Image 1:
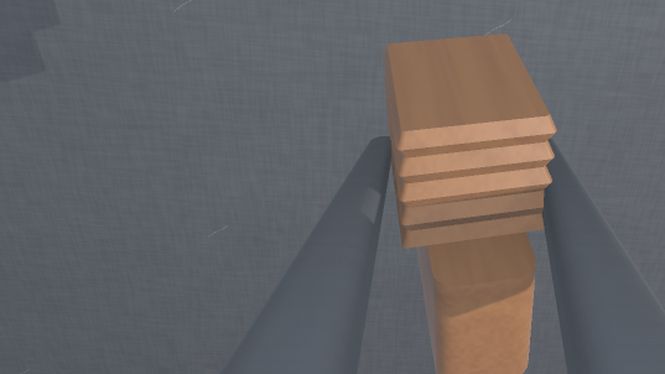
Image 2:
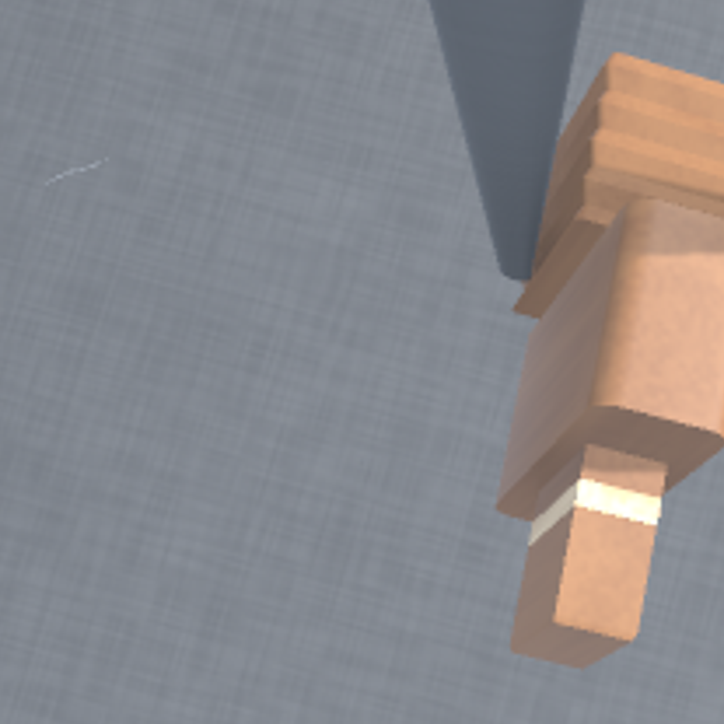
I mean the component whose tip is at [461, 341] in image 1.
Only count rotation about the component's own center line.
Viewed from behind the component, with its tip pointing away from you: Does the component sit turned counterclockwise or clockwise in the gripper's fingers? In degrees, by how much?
10° counterclockwise

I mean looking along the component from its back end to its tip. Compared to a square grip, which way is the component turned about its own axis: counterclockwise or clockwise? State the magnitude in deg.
10° counterclockwise

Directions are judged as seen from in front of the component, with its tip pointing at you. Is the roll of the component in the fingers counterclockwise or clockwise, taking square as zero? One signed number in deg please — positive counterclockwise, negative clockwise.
-10
